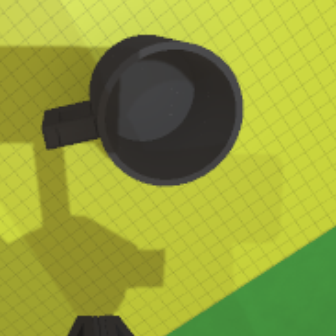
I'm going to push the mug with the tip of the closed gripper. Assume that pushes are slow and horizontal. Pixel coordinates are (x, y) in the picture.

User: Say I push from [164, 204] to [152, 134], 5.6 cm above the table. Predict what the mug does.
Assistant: It slides along with almost no turn.
